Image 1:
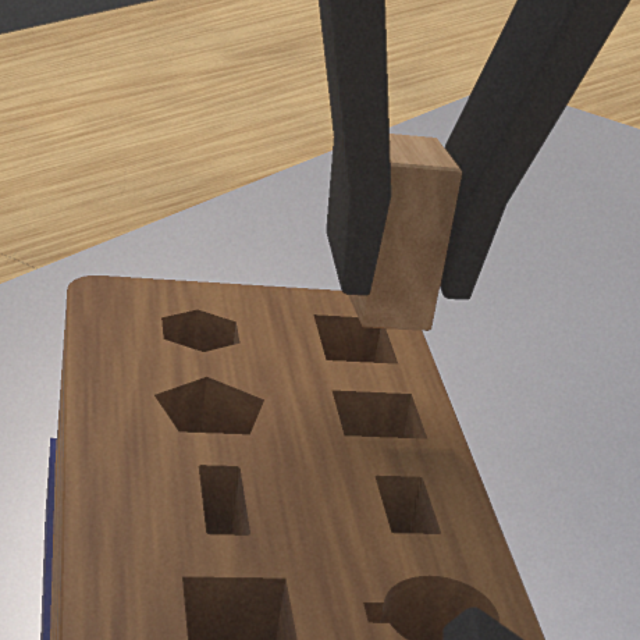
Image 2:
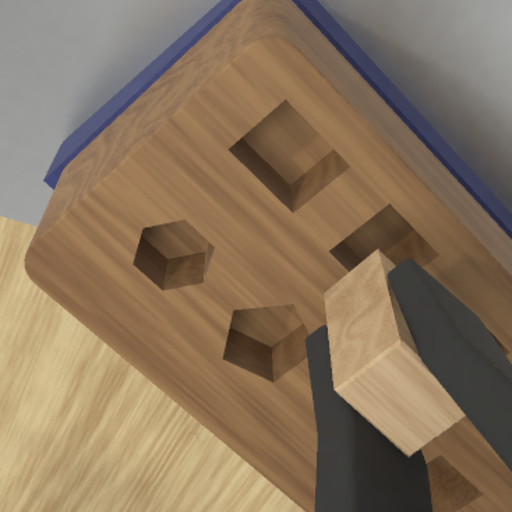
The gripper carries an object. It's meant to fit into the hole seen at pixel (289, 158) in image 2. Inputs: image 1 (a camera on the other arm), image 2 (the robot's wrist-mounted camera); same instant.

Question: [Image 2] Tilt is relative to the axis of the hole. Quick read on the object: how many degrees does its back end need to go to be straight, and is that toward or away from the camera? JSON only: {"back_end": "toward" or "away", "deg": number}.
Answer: {"back_end": "away", "deg": 3.2}

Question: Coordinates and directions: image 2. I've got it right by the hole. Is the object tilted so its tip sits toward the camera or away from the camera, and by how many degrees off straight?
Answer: Tip away from the camera, 3.2°

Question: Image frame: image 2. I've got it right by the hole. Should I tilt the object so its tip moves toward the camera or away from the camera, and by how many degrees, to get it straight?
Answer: Tip toward the camera, 3.2°

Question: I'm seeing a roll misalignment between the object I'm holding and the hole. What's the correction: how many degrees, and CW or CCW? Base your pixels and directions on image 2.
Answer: 1.8° CW

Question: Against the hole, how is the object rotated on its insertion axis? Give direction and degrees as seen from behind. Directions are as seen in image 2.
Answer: Anticlockwise 1.8°

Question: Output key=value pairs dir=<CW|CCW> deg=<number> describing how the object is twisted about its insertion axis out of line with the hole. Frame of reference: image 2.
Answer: dir=CCW deg=1.8

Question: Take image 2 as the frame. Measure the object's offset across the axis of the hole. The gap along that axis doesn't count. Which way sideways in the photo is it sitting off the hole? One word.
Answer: right

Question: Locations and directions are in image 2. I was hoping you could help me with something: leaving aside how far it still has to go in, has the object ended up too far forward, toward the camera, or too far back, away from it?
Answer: back

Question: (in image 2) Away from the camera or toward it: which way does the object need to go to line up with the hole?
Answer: toward
